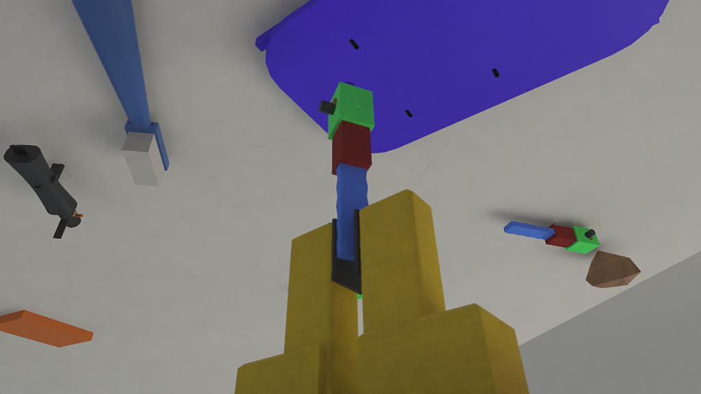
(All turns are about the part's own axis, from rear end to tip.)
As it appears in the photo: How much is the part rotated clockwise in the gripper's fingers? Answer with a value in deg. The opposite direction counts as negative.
-30
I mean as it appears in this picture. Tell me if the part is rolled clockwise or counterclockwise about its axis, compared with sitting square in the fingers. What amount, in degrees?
Counterclockwise, 30°
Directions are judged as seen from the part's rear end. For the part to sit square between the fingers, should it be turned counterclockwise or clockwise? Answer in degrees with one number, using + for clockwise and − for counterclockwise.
30
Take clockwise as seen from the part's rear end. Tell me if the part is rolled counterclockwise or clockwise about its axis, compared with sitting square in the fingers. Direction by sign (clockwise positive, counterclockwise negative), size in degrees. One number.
-30
